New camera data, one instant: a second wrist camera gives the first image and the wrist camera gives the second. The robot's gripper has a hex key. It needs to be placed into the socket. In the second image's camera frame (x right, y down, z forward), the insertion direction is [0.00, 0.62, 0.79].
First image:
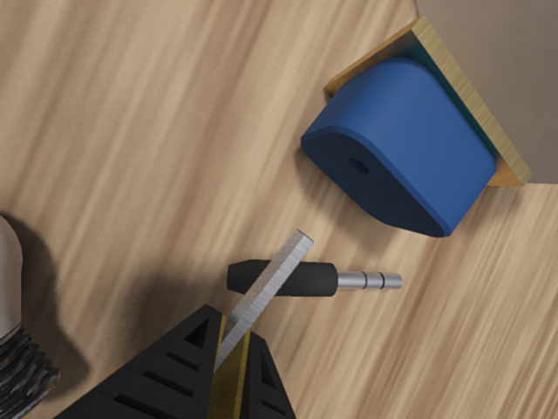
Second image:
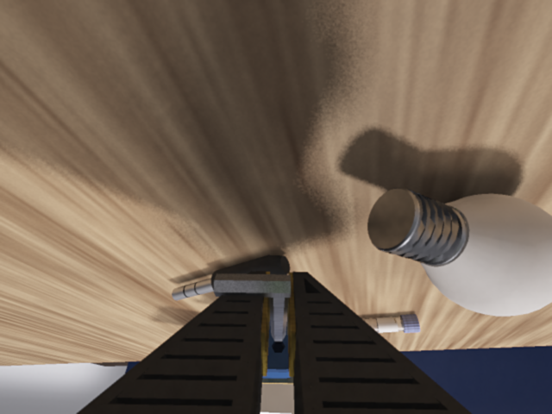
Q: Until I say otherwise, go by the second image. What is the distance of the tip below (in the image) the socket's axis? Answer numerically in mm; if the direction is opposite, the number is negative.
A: 0.0

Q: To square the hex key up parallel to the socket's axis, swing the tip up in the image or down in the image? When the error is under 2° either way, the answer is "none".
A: none

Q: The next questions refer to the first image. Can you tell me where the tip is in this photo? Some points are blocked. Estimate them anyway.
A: (305, 235)

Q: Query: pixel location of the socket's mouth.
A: (358, 166)

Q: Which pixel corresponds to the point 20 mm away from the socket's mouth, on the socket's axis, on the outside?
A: (311, 227)

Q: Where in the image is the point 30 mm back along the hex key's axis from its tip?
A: (231, 332)

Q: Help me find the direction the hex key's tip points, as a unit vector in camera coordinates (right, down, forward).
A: [0.62, -0.79, 0.06]

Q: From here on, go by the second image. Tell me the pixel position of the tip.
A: (278, 334)

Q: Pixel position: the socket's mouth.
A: (278, 346)

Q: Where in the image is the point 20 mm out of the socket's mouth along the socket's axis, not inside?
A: (278, 335)

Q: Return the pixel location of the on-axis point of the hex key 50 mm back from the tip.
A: (279, 288)

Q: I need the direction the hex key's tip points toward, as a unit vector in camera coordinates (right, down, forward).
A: [0.00, 0.62, 0.78]

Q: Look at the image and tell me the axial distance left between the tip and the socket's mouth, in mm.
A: 22.4 mm

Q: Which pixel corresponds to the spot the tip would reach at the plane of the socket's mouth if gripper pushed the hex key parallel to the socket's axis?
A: (278, 346)

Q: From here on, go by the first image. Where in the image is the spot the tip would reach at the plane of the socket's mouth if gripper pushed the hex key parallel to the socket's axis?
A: (358, 166)
